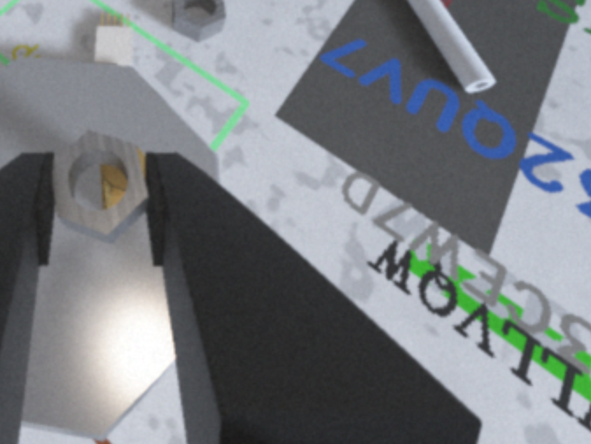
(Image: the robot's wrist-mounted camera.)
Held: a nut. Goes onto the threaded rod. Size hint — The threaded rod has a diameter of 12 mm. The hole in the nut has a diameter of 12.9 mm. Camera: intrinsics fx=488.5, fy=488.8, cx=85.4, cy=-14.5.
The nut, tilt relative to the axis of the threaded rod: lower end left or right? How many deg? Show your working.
Lower end at x=101, y=192
10 mm back along its center line: x=97, y=178
If it were straight, that would be at x=101, y=177
The difference has a component of 3.2 px left
At about 4.67 px/mm, that's 3.2 / 4.67 = 0.7 mm
Its top leans asin(0.7 / 10) = 4° that way, so its lower end points right
So: Right, 4 degrees
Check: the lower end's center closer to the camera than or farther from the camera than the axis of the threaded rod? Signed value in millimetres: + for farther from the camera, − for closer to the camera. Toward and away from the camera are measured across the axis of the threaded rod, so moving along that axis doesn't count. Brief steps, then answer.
Lower end at x=101, y=192, threaded rod at x=124, y=165
Gap along the axis ≈ 2.3 mm
Pushed straight on, it lands at x=102, y=195
Its miss has a component of 30.8 px closer to the camera
Scale that way ≈ 4.3 px/mm
Offset = 30.8 / 4.3 = 7.2 mm
So: -7.2
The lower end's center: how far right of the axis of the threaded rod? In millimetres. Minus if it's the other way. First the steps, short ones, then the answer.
Lower end at x=101, y=192, threaded rod at x=124, y=165
Gap along the axis ≈ 2.3 mm
Pushed straight on, it lands at x=102, y=195
Its miss has a component of 22.3 px left
Scale that way ≈ 4.21 px/mm
Offset = 22.3 / 4.21 = 5.3 mm
So: -5.3
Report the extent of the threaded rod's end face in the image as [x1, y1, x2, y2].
[100, 142, 148, 189]
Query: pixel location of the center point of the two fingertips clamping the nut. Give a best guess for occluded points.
x=99, y=177
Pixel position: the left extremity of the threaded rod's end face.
x=100, y=164
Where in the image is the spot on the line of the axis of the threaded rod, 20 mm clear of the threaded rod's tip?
x=125, y=131
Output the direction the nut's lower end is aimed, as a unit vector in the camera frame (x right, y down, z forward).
[0.11, 0.62, 0.78]
